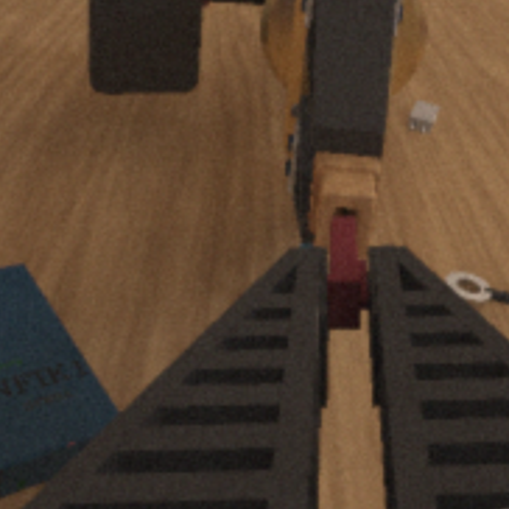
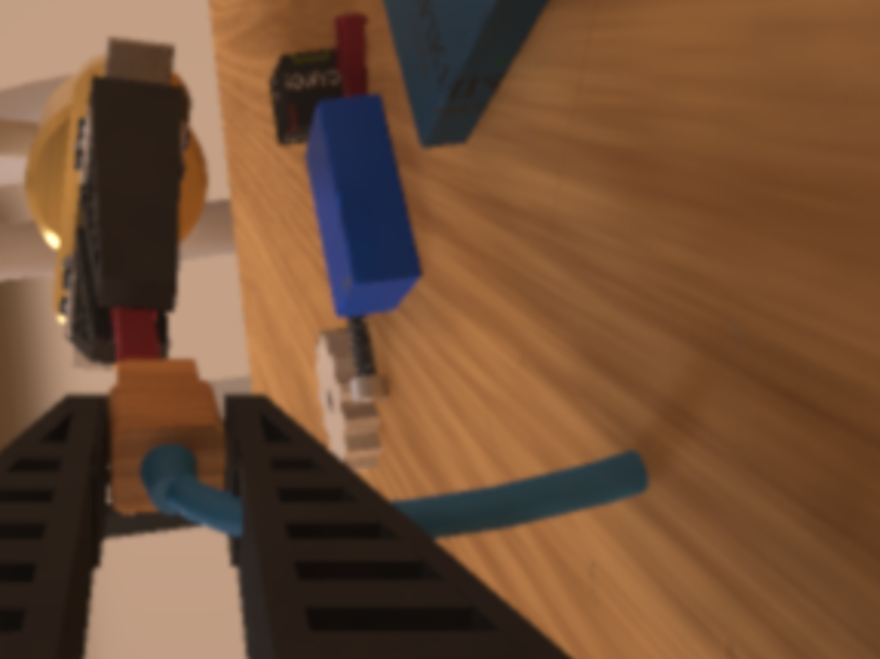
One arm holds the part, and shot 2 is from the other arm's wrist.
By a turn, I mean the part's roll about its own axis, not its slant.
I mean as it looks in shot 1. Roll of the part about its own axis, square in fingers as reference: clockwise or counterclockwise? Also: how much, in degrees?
0.0 deg
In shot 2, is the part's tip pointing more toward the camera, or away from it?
Toward
